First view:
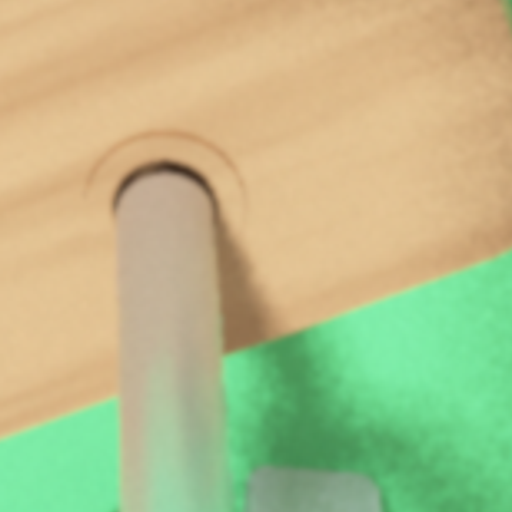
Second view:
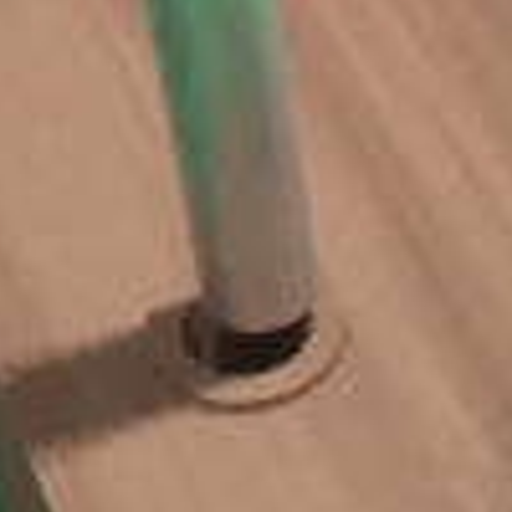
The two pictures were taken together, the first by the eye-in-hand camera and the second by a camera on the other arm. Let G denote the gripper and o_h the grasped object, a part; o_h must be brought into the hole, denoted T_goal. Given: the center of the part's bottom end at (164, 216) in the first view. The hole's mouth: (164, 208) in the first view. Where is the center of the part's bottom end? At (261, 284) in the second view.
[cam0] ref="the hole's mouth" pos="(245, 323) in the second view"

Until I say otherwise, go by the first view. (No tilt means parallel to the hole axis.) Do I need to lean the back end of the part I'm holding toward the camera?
Yes.
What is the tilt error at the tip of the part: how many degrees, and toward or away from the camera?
2° toward the camera
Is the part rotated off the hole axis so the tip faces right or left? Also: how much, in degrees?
1° left
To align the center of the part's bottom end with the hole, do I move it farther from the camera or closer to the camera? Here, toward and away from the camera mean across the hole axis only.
Farther
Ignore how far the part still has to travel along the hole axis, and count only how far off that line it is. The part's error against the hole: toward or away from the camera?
Toward
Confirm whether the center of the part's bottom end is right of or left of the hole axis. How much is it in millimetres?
0.0 mm
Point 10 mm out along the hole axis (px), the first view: (165, 256)
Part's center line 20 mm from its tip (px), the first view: (169, 325)
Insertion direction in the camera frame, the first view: [0.00, -0.62, 0.79]
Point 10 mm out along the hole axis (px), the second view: (235, 241)
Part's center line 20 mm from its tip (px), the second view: (230, 115)
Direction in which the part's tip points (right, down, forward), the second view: [0.06, 0.74, 0.67]
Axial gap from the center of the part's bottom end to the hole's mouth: 4.6 mm
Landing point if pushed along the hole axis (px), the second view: (265, 322)
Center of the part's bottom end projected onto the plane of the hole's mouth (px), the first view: (164, 194)
